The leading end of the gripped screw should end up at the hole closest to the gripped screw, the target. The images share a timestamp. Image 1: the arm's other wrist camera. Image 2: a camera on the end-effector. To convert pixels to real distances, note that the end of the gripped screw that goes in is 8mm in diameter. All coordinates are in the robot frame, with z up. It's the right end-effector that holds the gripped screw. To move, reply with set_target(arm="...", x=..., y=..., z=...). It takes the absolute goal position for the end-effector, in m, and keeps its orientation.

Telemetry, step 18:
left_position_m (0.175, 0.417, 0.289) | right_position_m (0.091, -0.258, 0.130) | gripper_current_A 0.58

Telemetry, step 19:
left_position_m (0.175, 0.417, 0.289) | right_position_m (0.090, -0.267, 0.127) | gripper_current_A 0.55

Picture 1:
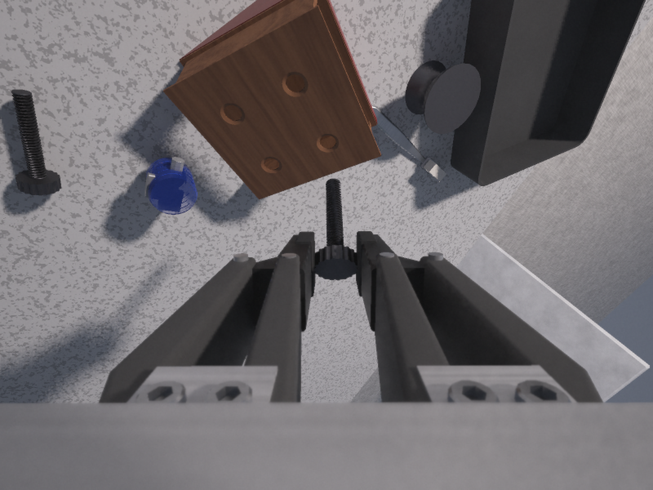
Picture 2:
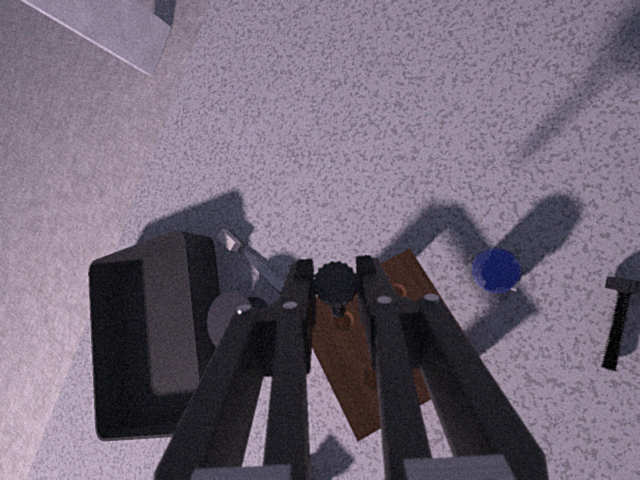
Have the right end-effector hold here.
set_target(arm="right", x=0.090, y=-0.267, z=0.127)
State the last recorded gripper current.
0.55 A
